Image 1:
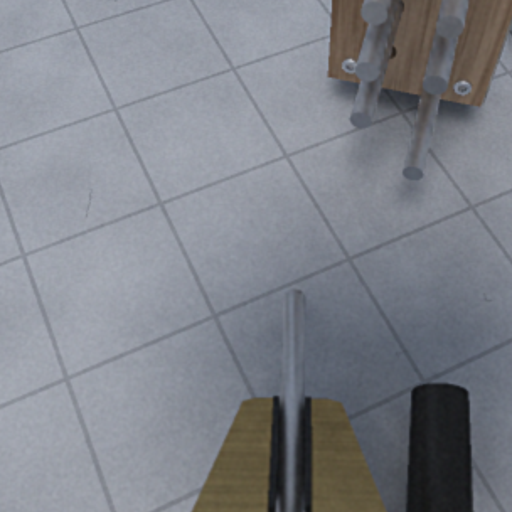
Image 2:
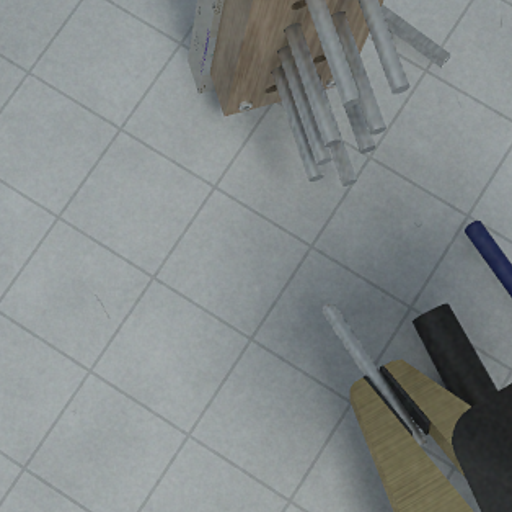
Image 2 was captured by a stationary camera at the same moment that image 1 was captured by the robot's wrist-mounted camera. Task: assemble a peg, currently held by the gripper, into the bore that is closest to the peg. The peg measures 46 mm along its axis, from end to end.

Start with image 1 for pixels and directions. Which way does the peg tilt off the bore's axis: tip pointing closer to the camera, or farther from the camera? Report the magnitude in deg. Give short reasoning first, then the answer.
If it were straight, the peg would be seen about 63° from end-on
It's seen about 57° from end-on
Its tail end leans 63 - 57 = 6° closer to the camera, so its tip points farther from the camera
=> farther, 6 degrees
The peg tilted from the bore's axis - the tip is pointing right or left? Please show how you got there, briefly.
Tip at (294, 290)
30 mm back along its center line: (291, 442)
If it were straight, that would be at (249, 441)
The difference has a component of 40.6 px right
At about 6.0 px/mm, that's 40.6 / 6.0 = 6.8 mm
Its tail end leans asin(6.8 / 30) = 13° that way, so its tip points left
=> left
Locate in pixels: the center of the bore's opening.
(386, 51)
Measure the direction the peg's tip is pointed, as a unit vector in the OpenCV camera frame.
[0.01, -0.85, 0.53]
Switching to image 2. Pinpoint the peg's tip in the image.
(325, 304)
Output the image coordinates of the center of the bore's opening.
(272, 88)
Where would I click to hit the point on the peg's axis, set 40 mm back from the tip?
(408, 427)
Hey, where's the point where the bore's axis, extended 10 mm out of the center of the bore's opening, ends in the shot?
(283, 120)
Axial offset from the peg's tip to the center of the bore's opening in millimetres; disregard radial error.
63.7 mm
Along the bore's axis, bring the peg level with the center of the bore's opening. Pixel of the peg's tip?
(255, 97)
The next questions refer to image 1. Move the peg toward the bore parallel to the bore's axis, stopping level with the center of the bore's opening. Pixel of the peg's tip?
(364, 56)
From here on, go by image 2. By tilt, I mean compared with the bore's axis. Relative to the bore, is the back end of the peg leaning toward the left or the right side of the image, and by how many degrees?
Toward the right side, 15 degrees
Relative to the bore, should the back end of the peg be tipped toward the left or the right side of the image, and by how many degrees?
Toward the left side, 15 degrees
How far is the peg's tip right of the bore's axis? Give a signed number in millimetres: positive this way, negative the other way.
-5.3
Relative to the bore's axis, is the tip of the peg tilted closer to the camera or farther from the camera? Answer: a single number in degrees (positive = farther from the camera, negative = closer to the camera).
+1
